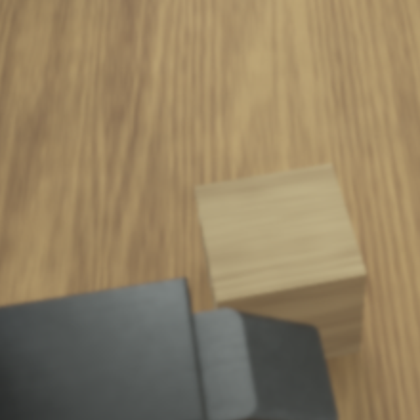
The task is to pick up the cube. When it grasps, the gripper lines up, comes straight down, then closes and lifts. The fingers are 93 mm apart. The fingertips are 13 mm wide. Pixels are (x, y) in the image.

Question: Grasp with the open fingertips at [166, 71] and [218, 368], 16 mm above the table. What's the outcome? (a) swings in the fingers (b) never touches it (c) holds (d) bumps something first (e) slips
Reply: e
